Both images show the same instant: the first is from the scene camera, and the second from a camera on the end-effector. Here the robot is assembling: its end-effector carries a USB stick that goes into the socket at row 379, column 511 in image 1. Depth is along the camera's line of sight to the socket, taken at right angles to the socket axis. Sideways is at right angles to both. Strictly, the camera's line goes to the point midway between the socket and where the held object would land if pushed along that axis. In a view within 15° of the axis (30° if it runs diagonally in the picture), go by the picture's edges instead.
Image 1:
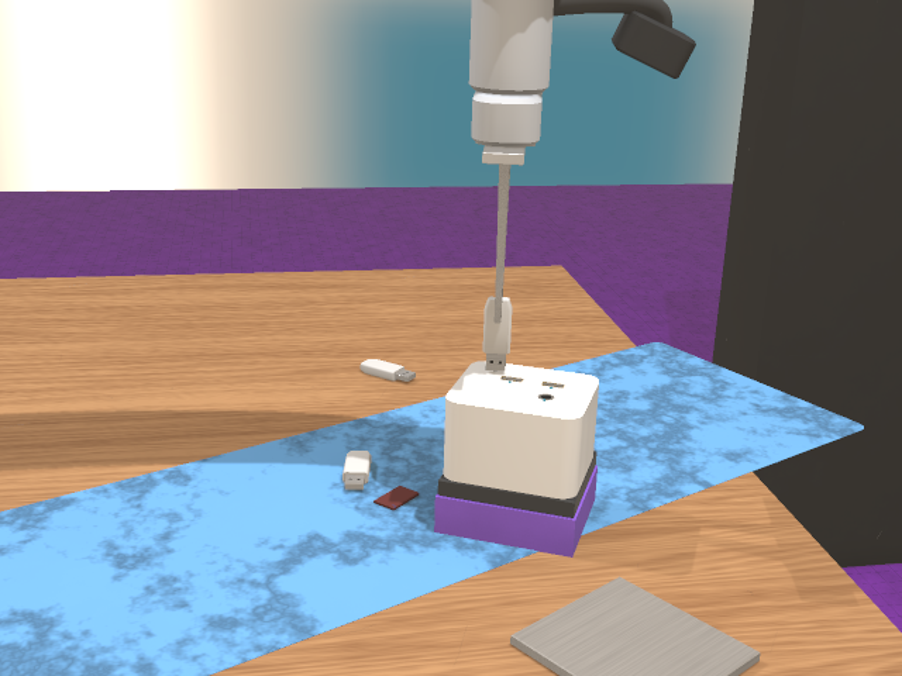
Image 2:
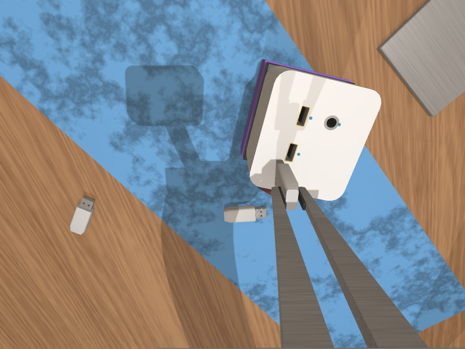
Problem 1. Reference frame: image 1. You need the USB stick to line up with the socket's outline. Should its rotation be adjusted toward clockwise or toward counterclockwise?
It should be adjusted toward clockwise.

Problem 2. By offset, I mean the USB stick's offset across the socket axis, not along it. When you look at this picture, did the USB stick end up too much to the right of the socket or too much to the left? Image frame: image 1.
left

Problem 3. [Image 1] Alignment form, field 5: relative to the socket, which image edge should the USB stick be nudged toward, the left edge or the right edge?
Right edge

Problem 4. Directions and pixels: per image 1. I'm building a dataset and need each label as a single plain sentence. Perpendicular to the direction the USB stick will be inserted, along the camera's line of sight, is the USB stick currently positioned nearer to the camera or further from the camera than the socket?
It is positioned further from the camera.
